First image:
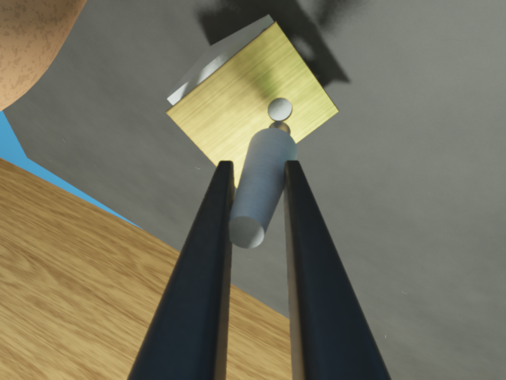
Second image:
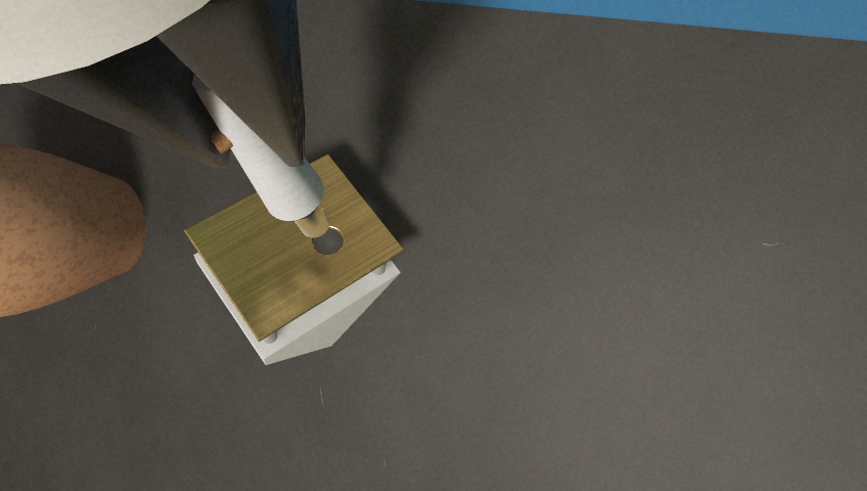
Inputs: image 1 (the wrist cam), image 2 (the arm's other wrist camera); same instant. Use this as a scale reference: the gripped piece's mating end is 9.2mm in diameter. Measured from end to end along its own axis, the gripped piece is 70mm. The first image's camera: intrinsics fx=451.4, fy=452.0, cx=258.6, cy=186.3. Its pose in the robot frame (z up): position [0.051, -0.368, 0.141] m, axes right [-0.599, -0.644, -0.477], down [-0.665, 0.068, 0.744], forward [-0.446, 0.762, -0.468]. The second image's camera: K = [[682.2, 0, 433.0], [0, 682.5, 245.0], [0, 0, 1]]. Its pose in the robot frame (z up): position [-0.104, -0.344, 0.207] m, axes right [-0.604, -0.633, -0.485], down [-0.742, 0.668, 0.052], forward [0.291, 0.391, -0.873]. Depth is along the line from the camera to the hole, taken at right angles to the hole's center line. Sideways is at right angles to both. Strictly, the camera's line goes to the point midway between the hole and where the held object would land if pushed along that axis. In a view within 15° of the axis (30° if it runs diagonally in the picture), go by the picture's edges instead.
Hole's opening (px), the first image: (280, 109)
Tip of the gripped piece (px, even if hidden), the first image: (279, 132)
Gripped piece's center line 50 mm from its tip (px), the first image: (257, 194)
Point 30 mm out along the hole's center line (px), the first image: (295, 136)
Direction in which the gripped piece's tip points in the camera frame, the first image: [0.16, -0.46, 0.87]
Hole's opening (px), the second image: (327, 240)
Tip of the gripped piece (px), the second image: (315, 225)
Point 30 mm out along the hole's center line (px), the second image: (326, 193)
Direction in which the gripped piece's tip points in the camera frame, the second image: [0.17, 0.44, 0.88]
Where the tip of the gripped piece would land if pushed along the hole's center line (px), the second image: (317, 248)
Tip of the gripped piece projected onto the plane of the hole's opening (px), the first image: (272, 118)
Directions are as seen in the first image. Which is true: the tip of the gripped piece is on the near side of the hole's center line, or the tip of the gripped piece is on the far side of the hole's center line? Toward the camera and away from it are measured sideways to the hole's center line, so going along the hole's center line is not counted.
Far side
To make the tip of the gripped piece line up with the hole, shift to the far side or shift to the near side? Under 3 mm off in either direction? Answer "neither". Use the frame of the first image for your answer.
neither
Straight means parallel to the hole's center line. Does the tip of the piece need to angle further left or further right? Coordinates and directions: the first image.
Further left
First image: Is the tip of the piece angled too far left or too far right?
Too far right
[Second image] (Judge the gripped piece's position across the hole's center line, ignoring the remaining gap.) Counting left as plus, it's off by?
3.6 mm
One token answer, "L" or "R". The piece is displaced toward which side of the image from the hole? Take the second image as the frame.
L
